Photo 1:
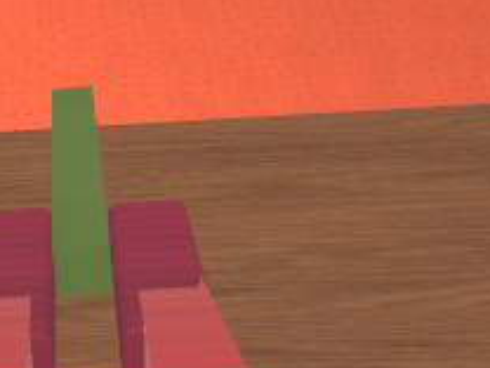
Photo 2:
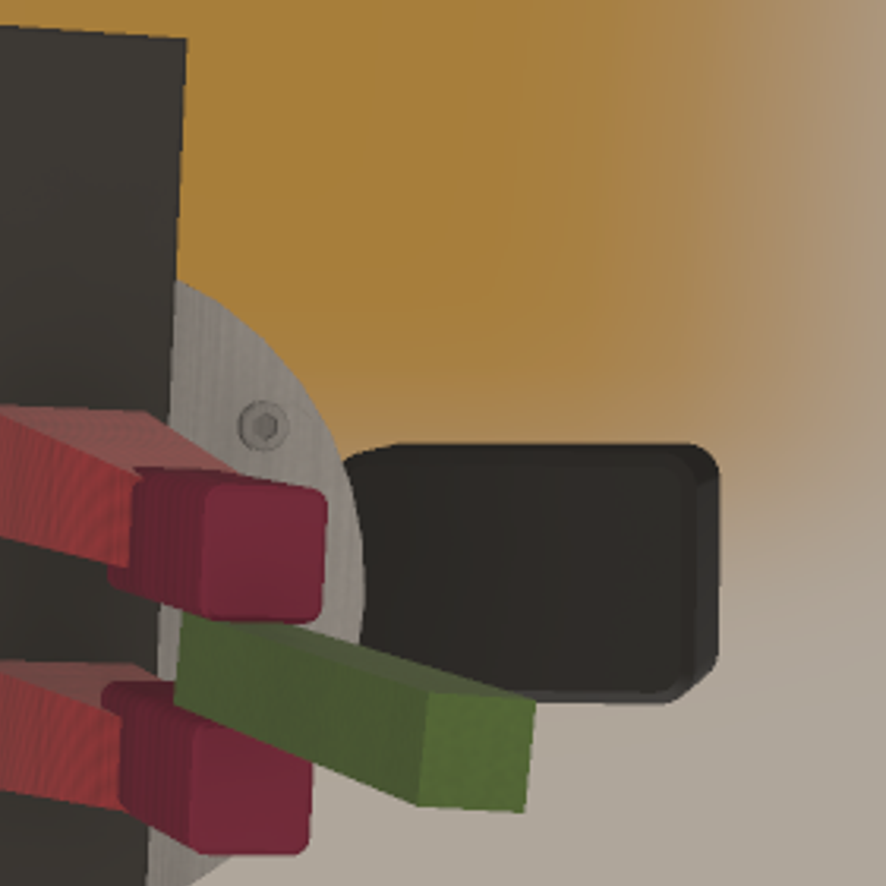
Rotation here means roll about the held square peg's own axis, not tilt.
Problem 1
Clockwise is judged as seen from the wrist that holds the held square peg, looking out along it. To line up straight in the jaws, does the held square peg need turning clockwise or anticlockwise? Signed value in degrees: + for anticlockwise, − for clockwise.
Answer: -3
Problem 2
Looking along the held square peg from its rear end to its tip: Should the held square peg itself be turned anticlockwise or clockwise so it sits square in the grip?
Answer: clockwise
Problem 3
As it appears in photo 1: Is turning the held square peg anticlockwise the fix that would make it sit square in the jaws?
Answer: no
